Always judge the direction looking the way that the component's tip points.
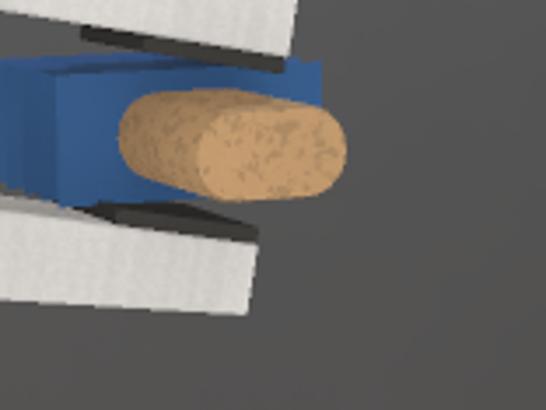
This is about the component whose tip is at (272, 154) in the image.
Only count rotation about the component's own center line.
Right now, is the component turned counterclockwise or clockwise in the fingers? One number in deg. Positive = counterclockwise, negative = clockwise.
-11
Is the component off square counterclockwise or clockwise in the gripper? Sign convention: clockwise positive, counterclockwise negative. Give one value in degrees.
11
